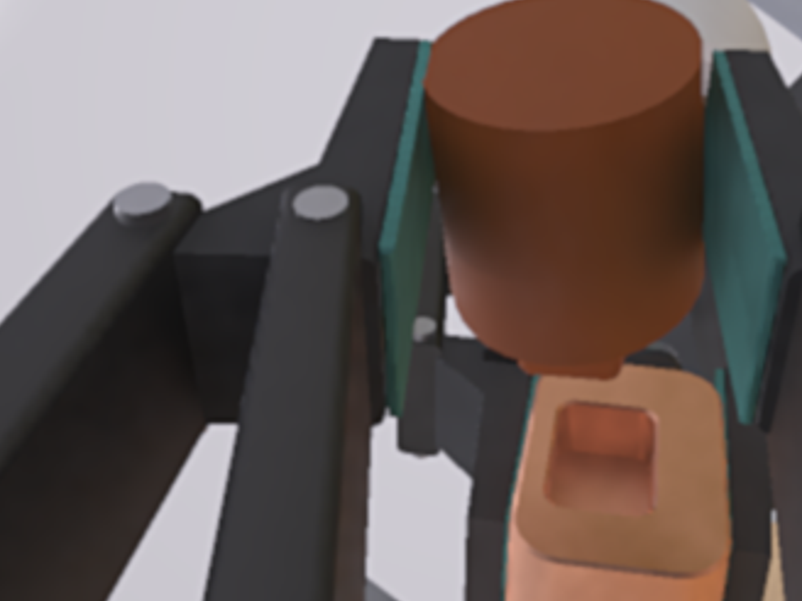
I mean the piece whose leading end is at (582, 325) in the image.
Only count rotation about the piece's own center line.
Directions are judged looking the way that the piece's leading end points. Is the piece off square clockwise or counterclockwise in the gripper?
Clockwise
